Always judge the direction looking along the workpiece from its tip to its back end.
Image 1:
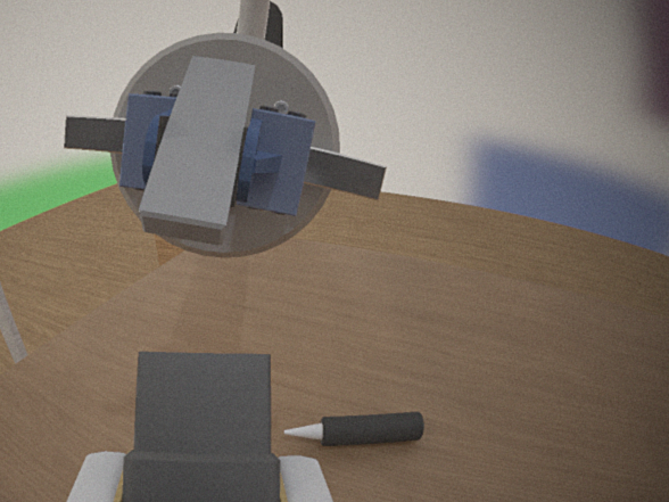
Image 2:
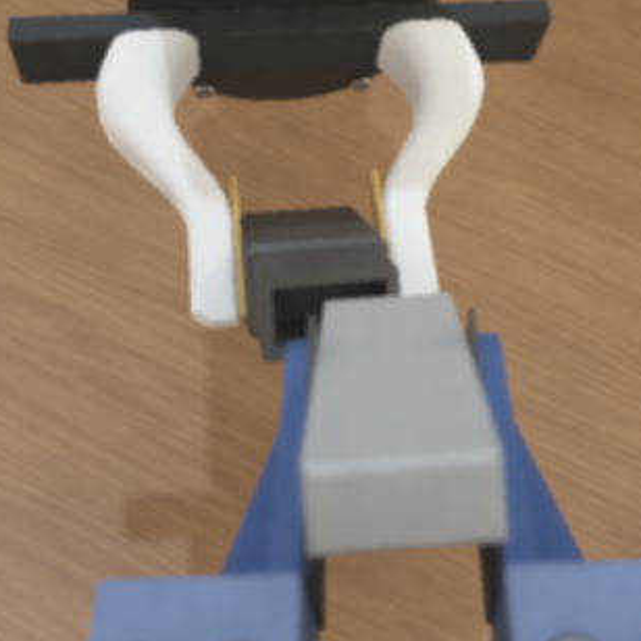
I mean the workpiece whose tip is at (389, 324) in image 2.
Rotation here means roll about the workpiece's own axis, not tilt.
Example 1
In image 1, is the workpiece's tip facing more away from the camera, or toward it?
Toward
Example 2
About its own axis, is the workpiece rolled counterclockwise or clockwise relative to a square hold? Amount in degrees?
Clockwise, 2°
